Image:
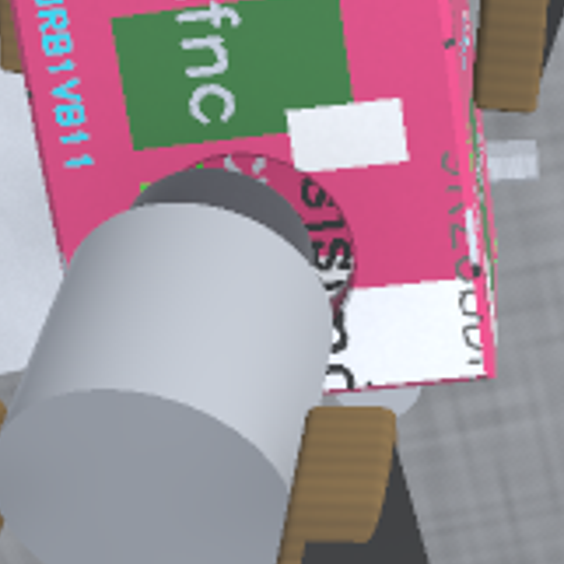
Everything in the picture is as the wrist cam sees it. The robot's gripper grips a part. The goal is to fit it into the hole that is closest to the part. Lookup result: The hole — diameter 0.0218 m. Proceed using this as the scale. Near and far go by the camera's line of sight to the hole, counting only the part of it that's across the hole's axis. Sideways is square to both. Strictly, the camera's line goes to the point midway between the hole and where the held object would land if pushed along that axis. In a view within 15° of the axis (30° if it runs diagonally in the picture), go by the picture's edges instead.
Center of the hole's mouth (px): (245, 260)
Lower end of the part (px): (218, 244)
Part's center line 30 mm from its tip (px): (154, 458)
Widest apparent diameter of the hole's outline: 214 px
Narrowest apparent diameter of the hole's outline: 198 px
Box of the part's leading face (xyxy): [130, 167, 309, 315]
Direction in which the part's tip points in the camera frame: [0.06, -0.60, 0.80]
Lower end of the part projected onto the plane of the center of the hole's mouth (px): (223, 234)
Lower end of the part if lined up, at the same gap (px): (240, 270)

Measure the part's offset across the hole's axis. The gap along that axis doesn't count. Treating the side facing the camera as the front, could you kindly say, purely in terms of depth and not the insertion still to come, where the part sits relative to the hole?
In front of it

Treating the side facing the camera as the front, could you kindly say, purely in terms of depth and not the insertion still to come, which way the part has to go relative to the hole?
Toward the back

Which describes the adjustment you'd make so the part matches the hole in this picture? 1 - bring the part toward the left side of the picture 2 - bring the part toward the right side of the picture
2

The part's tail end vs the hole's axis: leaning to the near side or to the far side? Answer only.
Far side

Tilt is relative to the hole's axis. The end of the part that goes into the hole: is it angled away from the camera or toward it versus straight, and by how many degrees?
Toward the camera, 17°
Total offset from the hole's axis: 3 mm
